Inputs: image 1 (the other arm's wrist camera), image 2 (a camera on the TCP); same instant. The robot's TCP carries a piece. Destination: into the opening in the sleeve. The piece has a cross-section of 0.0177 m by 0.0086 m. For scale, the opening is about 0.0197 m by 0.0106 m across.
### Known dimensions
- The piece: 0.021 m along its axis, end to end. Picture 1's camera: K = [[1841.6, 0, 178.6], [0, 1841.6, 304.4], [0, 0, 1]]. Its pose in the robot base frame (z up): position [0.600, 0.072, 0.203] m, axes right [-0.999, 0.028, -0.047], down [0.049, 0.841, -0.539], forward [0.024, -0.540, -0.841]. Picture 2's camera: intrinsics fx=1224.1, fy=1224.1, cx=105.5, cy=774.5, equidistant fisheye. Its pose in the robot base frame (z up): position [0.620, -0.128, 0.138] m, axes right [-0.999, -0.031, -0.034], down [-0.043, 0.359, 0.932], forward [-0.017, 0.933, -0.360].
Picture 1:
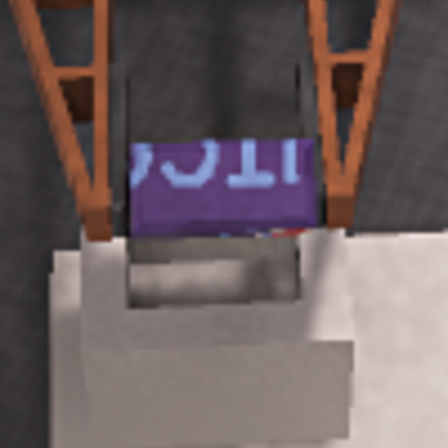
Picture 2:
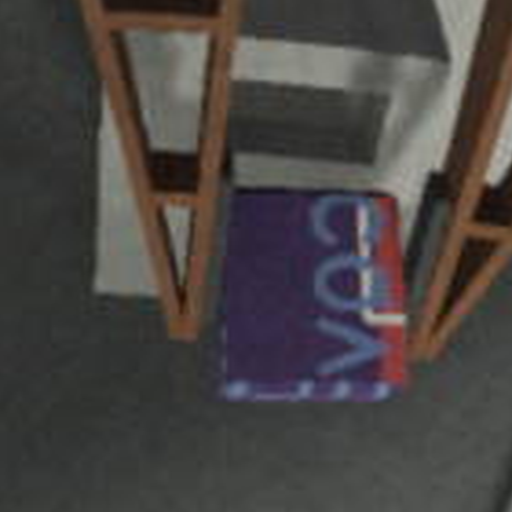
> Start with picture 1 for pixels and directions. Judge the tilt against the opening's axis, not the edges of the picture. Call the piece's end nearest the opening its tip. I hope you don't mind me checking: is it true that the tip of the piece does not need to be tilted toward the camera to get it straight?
No

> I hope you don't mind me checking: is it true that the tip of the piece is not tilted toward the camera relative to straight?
Yes

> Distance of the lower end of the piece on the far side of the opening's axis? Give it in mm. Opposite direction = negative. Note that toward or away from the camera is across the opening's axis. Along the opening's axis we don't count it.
0

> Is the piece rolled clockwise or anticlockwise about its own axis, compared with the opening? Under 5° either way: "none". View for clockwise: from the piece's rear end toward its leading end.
none

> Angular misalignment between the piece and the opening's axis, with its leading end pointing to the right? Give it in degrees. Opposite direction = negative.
-4

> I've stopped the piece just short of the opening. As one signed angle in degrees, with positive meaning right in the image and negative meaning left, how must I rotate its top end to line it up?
-4°
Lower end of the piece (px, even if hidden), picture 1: (209, 198)
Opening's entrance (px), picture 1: (213, 265)
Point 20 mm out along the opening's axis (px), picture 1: (207, 159)
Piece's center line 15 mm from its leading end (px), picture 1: (220, 189)
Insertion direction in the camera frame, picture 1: [0.05, 0.54, 0.84]
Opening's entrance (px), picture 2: (293, 121)
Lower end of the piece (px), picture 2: (302, 196)
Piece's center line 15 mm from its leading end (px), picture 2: (308, 338)
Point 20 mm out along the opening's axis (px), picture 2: (306, 245)
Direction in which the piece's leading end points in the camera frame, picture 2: [-0.03, -0.98, -0.20]
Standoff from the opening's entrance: 13 mm
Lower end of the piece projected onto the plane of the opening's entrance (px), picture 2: (294, 120)
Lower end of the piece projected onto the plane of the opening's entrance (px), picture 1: (213, 264)
